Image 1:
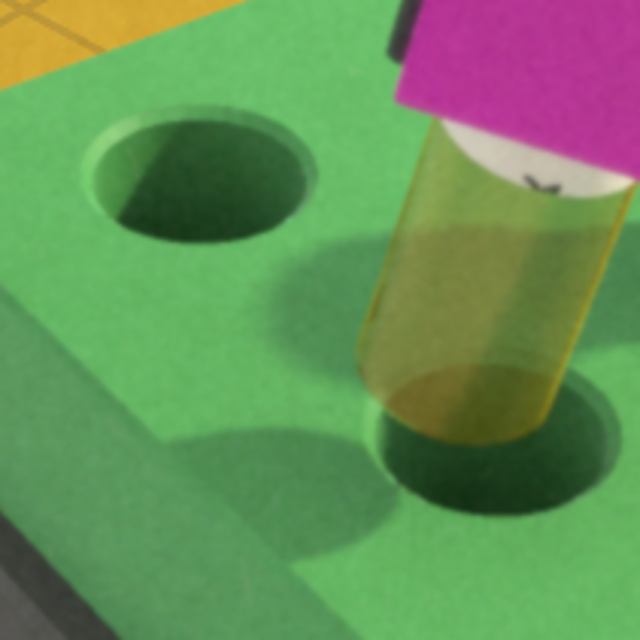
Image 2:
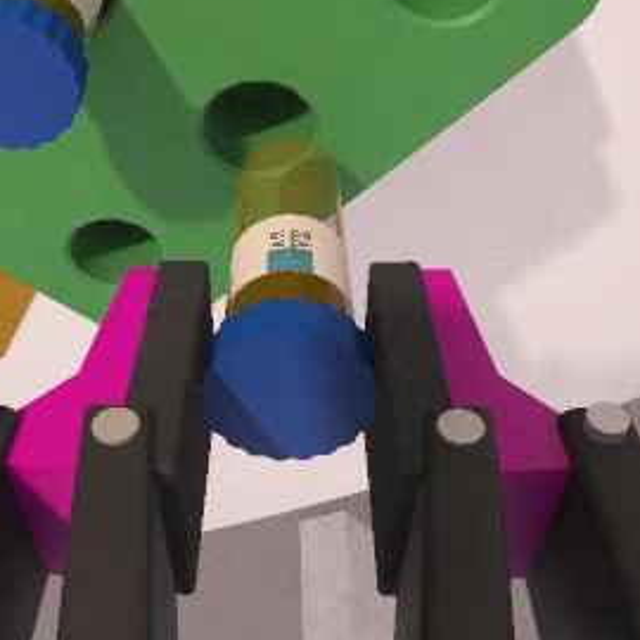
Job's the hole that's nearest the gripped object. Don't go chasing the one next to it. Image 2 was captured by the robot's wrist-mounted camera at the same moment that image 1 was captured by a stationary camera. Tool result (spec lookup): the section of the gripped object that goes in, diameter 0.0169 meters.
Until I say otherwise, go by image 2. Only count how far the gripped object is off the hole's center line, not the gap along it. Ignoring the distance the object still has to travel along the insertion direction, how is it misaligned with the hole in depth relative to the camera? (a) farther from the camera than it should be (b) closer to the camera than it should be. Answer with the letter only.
a

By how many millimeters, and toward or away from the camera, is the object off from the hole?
3 mm away from the camera.

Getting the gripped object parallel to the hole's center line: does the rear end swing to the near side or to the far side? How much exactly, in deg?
Far side, 12 deg

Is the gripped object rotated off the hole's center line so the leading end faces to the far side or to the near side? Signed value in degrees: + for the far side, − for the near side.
12

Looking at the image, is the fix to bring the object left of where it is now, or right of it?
The fix is to bring it left.

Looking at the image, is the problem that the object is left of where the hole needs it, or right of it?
It's right of it.
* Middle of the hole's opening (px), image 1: (492, 429)
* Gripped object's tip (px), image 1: (450, 382)
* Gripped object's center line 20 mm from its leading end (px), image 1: (518, 197)
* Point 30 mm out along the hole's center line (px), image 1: (515, 147)
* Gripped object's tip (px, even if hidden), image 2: (290, 177)
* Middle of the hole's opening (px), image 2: (258, 131)
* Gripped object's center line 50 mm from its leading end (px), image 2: (289, 371)
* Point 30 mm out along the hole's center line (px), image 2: (257, 249)
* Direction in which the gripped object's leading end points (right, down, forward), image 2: [0.03, -0.48, 0.87]
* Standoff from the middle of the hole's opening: 9 mm
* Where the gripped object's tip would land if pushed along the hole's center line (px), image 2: (288, 145)
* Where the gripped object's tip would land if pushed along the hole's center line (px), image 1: (444, 465)
